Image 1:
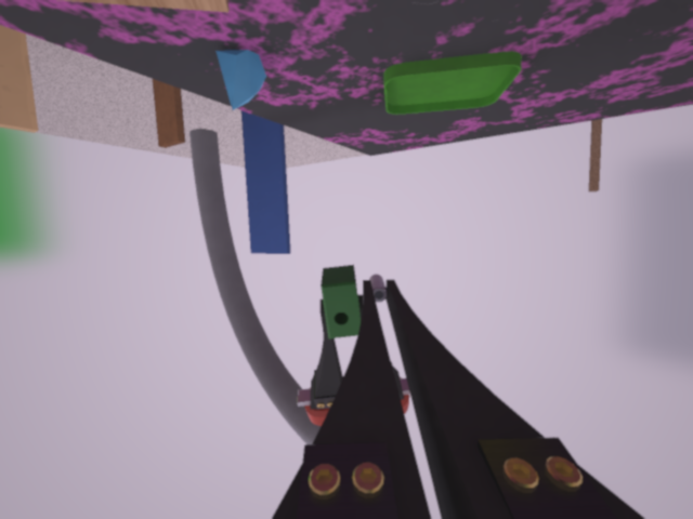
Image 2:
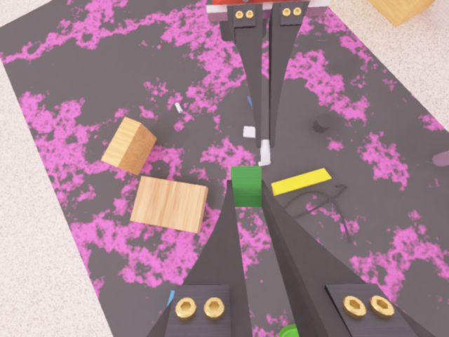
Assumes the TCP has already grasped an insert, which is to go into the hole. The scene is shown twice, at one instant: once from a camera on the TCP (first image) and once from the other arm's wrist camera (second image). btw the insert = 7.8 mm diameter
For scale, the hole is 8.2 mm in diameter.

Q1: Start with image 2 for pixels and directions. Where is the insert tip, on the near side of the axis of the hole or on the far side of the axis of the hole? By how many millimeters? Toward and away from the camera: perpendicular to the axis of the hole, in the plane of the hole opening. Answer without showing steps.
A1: 25.2 mm to the far side
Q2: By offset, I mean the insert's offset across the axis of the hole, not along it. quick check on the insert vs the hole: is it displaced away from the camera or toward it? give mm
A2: away from the camera, 25.2 mm
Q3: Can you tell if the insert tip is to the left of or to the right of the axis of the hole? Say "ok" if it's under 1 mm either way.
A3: Right
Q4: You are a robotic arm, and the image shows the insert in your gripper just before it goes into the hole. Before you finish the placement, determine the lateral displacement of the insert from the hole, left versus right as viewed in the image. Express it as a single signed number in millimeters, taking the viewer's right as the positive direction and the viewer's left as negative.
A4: +17.6 mm
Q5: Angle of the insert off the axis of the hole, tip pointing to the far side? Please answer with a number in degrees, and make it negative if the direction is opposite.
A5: -3
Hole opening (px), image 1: (341, 318)
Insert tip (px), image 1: (376, 280)
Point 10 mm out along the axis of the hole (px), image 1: (341, 327)
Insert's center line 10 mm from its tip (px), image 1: (377, 287)
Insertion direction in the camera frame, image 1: [-0.02, -0.33, 0.95]
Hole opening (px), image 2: (243, 166)
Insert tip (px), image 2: (265, 163)
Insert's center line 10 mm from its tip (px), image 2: (265, 151)
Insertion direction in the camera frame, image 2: [0.00, 1.00, 0.01]
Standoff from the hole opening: 2.5 mm
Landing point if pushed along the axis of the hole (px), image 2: (265, 166)
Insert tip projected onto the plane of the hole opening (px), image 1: (375, 279)
